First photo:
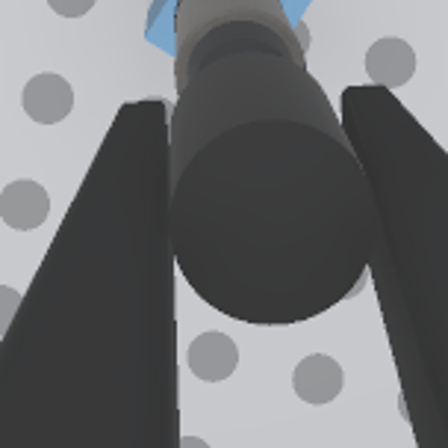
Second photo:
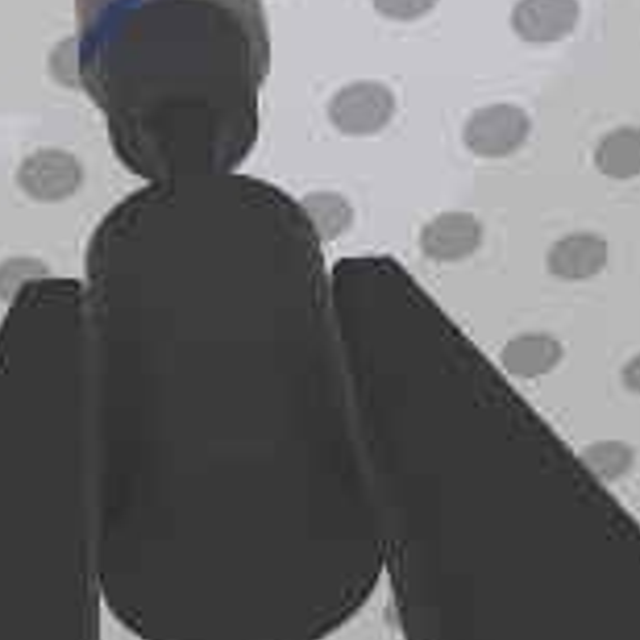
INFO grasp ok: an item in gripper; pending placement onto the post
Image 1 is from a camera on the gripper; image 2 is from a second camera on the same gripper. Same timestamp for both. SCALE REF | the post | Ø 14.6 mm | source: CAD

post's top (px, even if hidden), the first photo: [247, 102]
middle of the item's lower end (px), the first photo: [252, 134]
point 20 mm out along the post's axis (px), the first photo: [256, 143]
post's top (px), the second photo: [190, 176]
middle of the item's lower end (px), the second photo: [203, 263]
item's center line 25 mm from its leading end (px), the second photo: [233, 506]
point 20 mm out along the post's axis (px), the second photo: [212, 343]
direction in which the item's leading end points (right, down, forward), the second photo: [-0.05, -0.50, 0.86]
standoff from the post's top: 12 mm
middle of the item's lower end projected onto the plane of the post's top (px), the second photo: [190, 167]
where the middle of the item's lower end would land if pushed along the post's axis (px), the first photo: [247, 110]
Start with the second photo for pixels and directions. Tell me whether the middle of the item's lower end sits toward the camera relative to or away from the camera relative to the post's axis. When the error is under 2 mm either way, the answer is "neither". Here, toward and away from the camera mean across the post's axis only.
neither
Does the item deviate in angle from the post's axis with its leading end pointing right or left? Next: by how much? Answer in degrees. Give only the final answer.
0°
